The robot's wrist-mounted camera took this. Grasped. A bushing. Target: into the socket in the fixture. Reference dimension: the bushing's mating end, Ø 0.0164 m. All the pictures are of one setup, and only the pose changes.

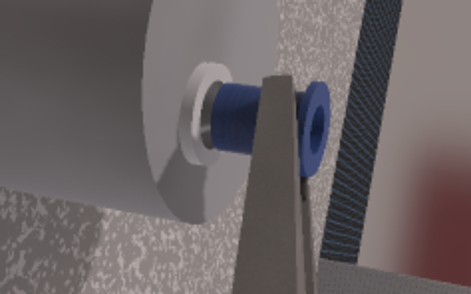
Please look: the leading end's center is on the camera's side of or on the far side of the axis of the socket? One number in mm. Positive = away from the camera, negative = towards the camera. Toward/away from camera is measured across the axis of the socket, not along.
0.0

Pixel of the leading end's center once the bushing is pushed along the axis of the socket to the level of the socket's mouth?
(214, 115)

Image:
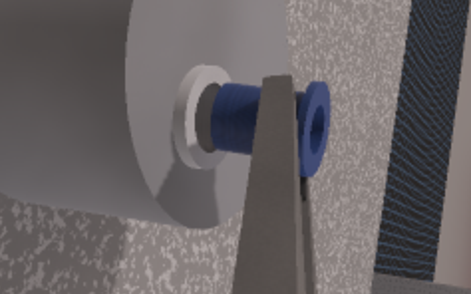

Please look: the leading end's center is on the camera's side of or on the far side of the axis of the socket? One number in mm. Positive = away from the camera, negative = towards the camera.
1.6

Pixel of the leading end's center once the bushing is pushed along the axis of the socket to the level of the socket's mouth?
(215, 115)

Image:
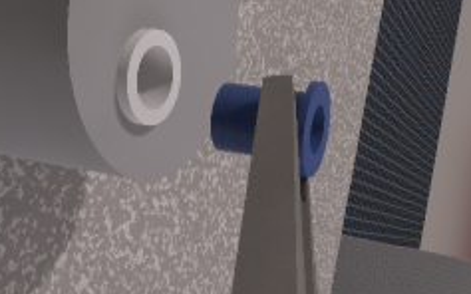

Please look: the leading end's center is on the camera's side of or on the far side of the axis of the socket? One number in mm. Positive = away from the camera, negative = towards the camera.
-5.6

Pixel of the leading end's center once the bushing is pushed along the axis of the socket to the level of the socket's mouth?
(139, 104)

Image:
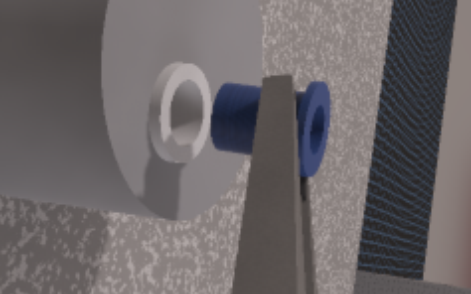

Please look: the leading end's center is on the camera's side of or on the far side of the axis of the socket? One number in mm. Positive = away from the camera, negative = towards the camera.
-2.8

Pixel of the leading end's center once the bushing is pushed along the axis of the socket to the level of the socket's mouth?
(181, 113)

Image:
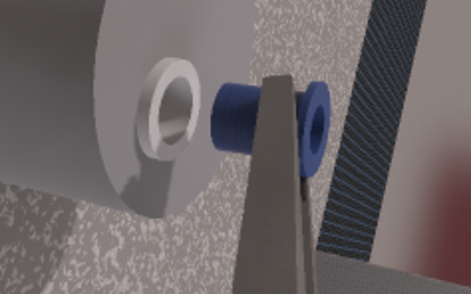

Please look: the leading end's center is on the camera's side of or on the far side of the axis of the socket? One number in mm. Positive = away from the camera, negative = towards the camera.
2.4

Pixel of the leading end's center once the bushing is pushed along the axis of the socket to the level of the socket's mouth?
(181, 108)

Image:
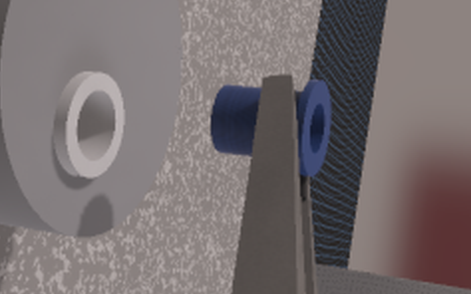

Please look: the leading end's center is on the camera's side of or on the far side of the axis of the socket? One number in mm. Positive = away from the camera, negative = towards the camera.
11.3

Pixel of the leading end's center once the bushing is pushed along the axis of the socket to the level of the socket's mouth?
(123, 107)

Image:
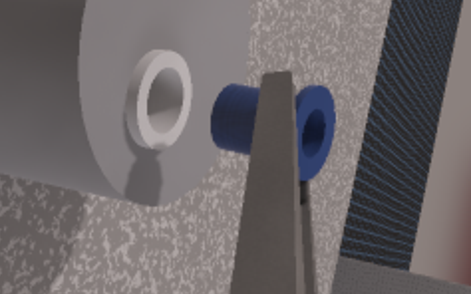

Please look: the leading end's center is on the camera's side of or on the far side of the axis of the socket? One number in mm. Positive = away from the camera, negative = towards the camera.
2.3

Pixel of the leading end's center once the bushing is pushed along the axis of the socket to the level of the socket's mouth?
(170, 107)
